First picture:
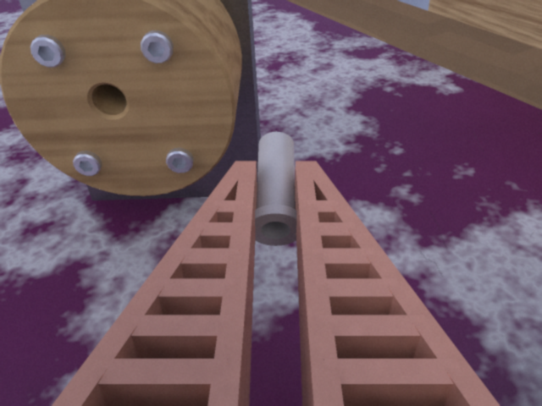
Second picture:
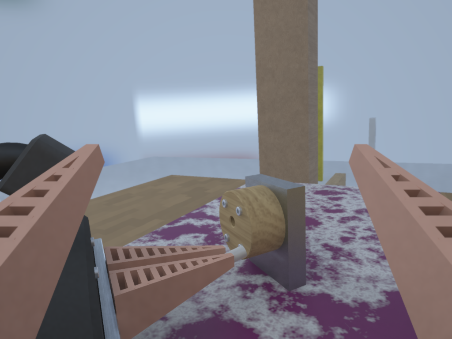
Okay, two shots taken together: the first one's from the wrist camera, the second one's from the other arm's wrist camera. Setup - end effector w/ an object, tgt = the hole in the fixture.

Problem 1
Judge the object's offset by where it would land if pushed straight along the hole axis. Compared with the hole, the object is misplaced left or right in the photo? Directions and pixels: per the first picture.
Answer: Right
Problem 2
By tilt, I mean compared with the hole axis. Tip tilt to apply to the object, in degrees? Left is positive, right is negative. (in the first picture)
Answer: -3°
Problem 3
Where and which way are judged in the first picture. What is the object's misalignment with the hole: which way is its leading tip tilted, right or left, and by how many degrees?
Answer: Left, 3 degrees
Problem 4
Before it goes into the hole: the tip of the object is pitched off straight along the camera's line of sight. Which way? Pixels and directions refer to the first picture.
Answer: Toward the lens
